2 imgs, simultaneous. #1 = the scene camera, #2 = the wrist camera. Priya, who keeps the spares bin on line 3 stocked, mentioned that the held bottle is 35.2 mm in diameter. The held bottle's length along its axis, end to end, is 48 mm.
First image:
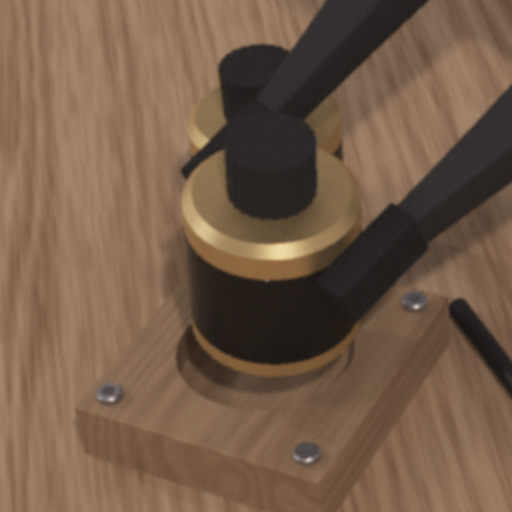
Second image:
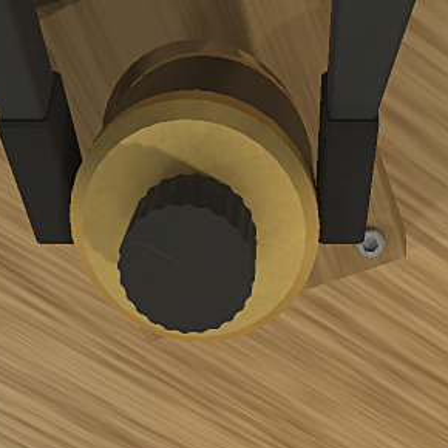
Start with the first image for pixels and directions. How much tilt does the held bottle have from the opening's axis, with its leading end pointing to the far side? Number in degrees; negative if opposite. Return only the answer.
5
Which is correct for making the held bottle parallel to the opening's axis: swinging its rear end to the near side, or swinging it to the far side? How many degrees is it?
far side, 5°
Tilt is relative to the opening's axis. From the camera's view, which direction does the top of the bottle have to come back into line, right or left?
Left
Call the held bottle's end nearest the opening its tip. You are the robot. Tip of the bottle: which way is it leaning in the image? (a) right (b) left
b
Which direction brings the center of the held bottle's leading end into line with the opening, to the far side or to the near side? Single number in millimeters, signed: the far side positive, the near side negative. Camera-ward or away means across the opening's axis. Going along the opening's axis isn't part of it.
1.5
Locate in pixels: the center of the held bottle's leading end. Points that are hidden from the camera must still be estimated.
[275, 322]
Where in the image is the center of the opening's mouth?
[265, 348]
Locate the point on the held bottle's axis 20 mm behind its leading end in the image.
[273, 251]
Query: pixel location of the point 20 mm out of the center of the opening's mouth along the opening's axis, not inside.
[255, 274]
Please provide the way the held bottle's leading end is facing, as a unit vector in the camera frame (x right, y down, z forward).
[-0.01, 0.63, 0.78]
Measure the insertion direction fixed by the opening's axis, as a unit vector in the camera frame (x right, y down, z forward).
[0.07, 0.69, 0.72]
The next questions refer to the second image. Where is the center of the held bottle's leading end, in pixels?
[211, 160]
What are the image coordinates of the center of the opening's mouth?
[203, 155]
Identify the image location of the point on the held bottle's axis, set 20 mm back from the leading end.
[202, 198]
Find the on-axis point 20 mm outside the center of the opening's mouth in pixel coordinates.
[181, 190]
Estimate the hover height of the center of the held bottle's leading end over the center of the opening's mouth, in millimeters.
8.1 mm
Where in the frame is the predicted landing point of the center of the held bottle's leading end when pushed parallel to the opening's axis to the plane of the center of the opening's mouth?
[219, 147]
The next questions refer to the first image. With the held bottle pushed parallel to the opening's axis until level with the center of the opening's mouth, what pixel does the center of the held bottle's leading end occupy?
[279, 351]
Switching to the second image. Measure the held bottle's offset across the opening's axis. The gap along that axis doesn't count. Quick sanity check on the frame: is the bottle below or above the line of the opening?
Above
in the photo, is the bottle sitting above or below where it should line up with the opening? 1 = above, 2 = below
1
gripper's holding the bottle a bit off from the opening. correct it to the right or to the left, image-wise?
to the left
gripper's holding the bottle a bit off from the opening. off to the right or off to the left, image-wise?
to the right
